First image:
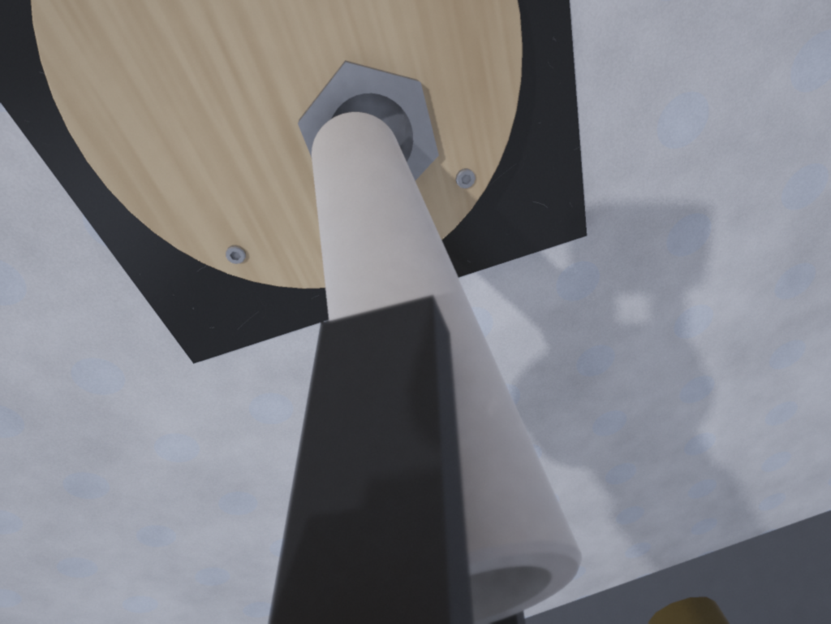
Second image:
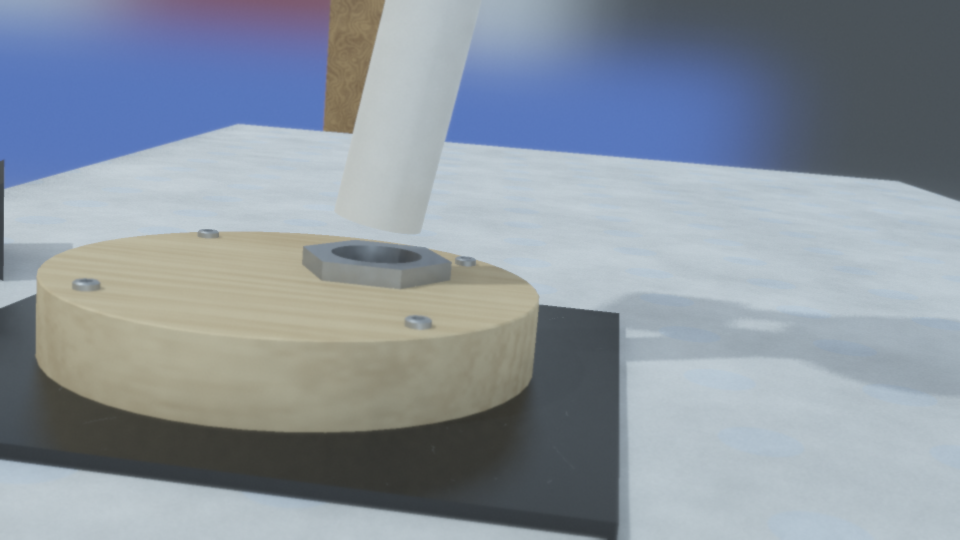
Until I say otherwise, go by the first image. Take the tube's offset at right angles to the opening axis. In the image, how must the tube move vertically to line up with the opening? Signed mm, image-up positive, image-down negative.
+1.9 mm
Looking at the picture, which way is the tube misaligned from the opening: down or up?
Down
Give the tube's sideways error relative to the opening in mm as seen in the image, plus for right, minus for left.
-4.5 mm
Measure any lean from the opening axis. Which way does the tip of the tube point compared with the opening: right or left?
Left
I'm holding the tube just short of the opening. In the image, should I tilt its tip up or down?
Down
